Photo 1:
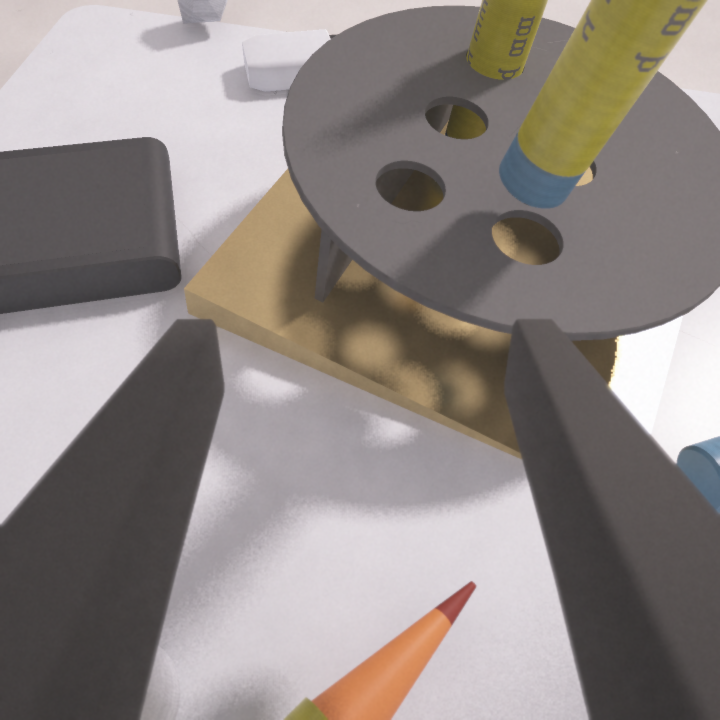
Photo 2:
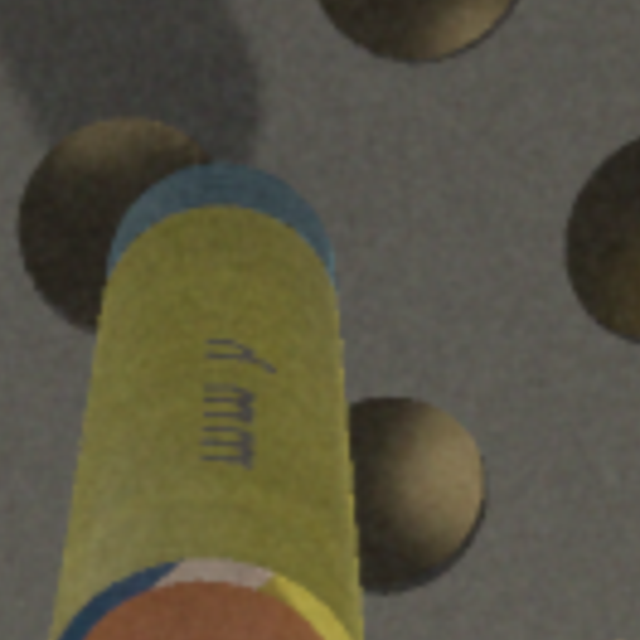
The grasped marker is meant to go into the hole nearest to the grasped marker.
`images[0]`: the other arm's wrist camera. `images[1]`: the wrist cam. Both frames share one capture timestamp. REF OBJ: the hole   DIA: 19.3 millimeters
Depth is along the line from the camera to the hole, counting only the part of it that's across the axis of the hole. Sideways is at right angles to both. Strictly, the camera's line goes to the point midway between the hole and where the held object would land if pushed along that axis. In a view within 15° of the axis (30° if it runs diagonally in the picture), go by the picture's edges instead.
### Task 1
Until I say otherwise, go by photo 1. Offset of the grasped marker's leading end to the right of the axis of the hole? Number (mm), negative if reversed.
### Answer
-4.8
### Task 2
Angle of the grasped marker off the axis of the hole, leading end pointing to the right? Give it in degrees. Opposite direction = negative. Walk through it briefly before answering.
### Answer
Leading end at [532, 182]
30 mm back along its center line: [594, 83]
If it were straight, that would be at [578, 77]
The difference has a component of 17.0 px to the right
At about 4.7 px/mm, that's 17.0 / 4.7 = 3.6 mm
Its back end leans asin(3.6 / 30) = 7° that way, so its leading end points to the left
So: -7
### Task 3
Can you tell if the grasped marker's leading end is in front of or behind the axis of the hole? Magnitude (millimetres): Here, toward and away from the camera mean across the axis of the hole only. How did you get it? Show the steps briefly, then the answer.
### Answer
Photo 1: leading end at [532, 182], hole at [527, 236]
Photo 2: leading end at [221, 272], hole at [128, 231]
Let g be the gap along the axis, d the offset away from photo 1's camera, and s the offset to the right in photo 1
s ≈ -4.8 mm
In photo 1 it looks 12.6 mm out along the axis: 0.74 g + 0.68 d + 0.01 s = 12.6
In photo 2 it looks 7.2 mm across the axis (right is positive): 0.6 d - 0.8 s = 7.2
Solving: g = 11.9 mm, d = 5.6 mm
So: Behind, 5.6 mm
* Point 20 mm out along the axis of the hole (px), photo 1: [555, 178]
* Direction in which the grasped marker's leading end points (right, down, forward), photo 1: [-0.23, 0.48, 0.85]
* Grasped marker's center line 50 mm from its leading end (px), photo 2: [212, 527]
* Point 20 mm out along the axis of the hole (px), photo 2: [137, 290]
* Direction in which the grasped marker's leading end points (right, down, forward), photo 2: [0.02, -0.54, 0.84]
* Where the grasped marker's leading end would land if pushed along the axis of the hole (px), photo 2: [212, 237]
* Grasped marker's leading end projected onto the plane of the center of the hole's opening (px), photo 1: [517, 216]
